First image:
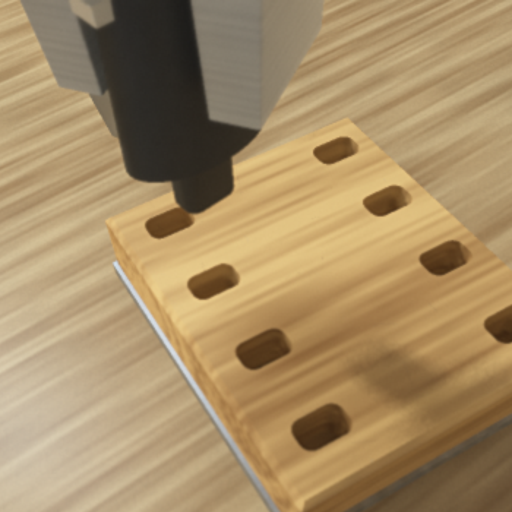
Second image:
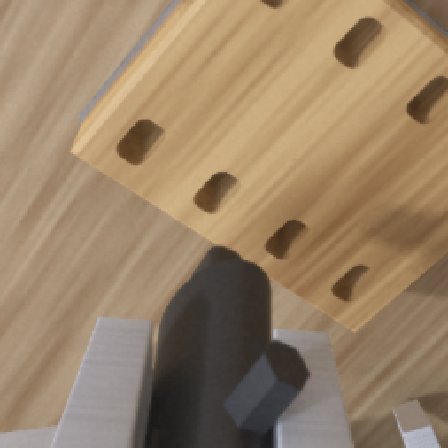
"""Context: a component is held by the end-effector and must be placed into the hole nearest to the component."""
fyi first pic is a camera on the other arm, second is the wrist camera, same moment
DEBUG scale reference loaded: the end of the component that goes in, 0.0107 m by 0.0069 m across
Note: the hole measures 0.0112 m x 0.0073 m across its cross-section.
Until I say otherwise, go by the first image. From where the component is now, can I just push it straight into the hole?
Not yet. Turn the component 10° clockwise, as seen from its rear end. Then slide it straight in.

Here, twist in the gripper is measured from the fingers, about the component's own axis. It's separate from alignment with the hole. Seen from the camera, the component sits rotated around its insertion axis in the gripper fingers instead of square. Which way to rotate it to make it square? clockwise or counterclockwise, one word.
counterclockwise

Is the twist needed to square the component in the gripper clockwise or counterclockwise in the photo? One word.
counterclockwise
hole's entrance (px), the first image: [213, 281]
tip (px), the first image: [205, 194]
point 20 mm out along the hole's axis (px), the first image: [205, 205]
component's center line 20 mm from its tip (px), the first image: [189, 83]
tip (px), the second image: [216, 268]
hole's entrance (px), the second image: [217, 193]
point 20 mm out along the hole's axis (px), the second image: [216, 259]
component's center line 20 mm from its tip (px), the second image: [210, 364]
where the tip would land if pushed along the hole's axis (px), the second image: [217, 192]
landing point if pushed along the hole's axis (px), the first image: [214, 281]

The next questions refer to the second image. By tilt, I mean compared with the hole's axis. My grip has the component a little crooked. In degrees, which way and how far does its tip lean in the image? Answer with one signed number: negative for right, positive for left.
-2°
